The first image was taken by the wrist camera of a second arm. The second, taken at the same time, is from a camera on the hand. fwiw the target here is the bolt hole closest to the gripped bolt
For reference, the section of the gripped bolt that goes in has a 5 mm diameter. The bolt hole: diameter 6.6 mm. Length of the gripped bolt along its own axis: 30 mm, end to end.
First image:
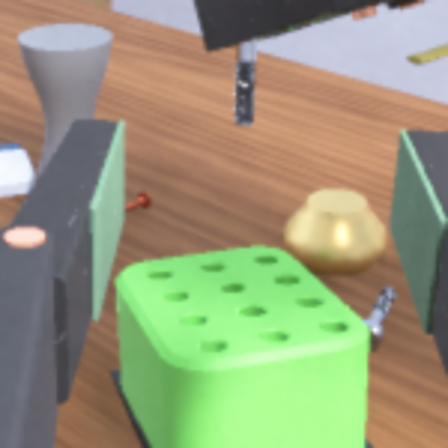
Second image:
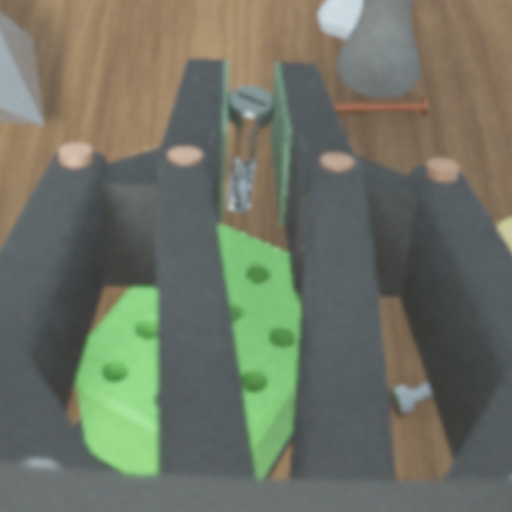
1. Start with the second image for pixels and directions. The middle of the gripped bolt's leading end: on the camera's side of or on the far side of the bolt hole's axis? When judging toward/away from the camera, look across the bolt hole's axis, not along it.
Camera's side
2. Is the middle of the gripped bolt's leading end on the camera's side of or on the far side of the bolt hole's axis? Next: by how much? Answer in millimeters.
Camera's side, 5 mm
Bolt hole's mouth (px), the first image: [232, 287]
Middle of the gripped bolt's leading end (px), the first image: [244, 123]
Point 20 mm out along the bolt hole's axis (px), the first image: [231, 215]
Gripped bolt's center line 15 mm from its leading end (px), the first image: [245, 60]
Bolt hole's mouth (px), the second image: [229, 312]
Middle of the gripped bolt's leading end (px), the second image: [238, 205]
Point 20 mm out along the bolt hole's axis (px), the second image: [233, 262]
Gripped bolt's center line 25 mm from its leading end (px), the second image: [249, 117]
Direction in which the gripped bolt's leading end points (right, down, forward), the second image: [-0.04, 0.71, 0.71]
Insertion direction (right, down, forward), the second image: [0.01, 0.71, 0.70]
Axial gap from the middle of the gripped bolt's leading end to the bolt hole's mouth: 45 mm
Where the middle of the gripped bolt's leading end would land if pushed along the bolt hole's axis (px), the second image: [229, 326]
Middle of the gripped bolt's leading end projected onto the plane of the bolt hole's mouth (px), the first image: [245, 291]
